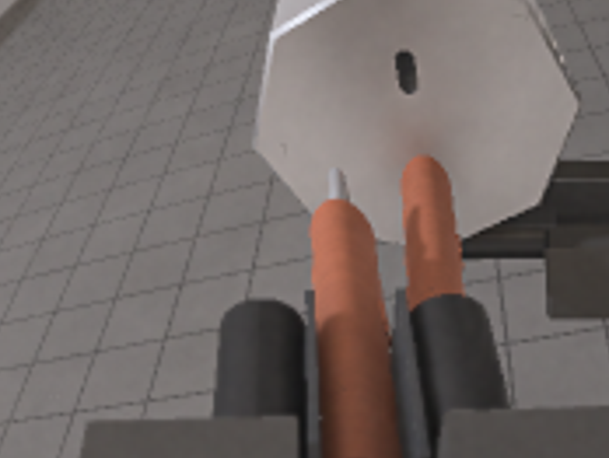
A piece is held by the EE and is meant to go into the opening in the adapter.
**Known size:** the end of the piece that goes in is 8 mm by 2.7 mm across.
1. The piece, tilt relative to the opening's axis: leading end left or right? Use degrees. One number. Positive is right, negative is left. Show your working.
Leading end at (338, 185)
50 mm back along its center line: (357, 407)
If it were straight, that would be at (326, 411)
The difference has a component of 30.9 px right
At about 7.94 px/mm, that's 30.9 / 7.94 = 3.9 mm
Its tail end leans asin(3.9 / 50) = 4° that way, so its leading end points left
Final answer: -4

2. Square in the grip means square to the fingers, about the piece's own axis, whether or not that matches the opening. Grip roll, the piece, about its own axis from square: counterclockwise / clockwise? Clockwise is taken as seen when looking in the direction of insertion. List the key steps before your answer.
Across its leading end, its midline runs from (331, 187) to (346, 184)
Square in the fingers, that would run from (331, 185) to (346, 185)
So it's rolled about 13° counterclockwise
Final answer: counterclockwise

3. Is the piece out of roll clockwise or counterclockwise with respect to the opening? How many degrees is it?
counterclockwise, 2 deg

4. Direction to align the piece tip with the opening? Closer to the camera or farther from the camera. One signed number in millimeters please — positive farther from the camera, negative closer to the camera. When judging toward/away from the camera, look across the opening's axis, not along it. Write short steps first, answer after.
Leading end at (338, 185), opening at (406, 72)
Gap along the axis ≈ 15.1 mm
Pushed straight in, it lands at (341, 140)
Its miss has a component of 67.4 px farther from the camera
Scale that way ≈ 4.79 px/mm
Offset = 67.4 / 4.79 = 14.1 mm
Final answer: -14.1

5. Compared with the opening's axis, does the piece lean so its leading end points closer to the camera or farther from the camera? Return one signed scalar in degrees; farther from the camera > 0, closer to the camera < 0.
1

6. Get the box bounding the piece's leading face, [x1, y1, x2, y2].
[327, 166, 350, 204]

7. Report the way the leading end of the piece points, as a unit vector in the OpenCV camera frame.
[0.00, -0.70, 0.71]

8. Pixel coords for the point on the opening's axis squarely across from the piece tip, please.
(410, 113)
